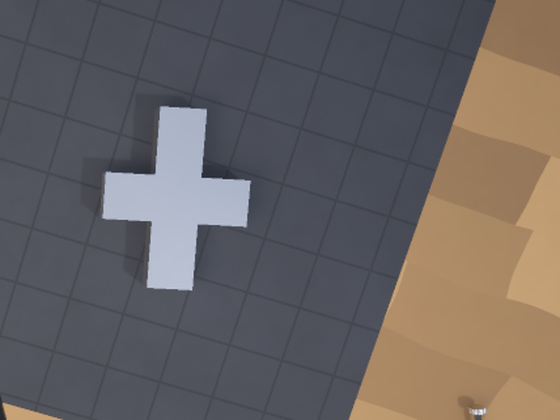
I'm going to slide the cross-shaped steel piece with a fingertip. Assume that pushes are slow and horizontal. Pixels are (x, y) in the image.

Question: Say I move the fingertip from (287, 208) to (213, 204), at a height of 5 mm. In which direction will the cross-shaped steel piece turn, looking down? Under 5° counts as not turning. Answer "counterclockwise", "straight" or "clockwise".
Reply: straight
